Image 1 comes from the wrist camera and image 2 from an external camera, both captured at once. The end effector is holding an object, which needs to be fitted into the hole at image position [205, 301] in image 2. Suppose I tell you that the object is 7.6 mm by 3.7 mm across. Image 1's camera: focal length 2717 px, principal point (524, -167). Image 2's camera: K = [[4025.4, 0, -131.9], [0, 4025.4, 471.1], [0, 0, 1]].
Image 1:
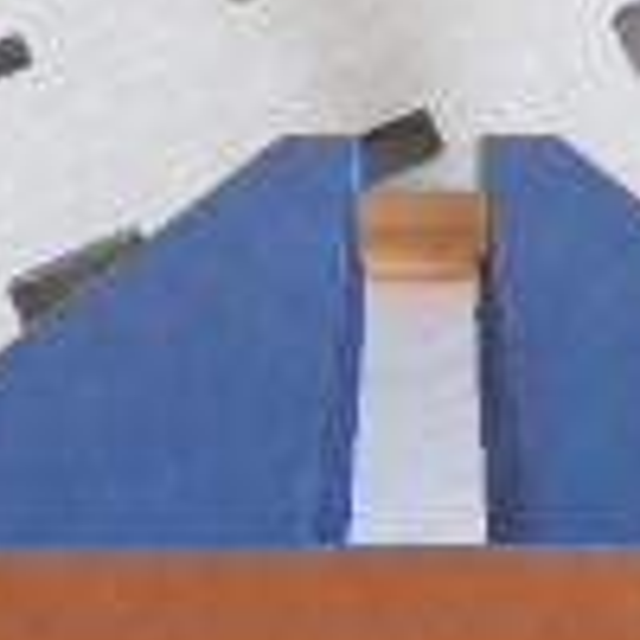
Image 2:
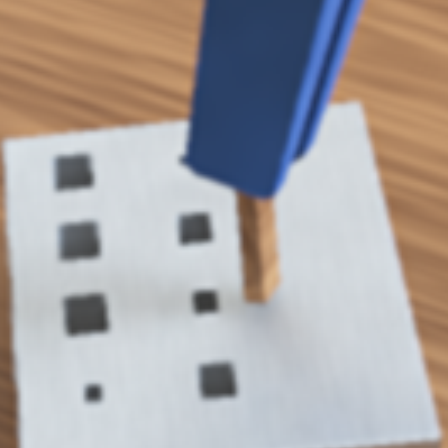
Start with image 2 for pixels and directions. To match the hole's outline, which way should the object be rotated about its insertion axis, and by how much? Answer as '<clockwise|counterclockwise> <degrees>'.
counterclockwise 24
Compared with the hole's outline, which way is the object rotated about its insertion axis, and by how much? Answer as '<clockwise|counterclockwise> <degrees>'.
clockwise 24
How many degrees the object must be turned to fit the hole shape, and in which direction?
24° counterclockwise
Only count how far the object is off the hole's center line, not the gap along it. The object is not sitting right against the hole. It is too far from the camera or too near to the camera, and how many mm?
Too near to the camera, by 1.1 mm.
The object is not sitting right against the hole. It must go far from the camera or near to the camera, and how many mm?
Far from the camera, by 1.1 mm.
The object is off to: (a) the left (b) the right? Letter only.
b
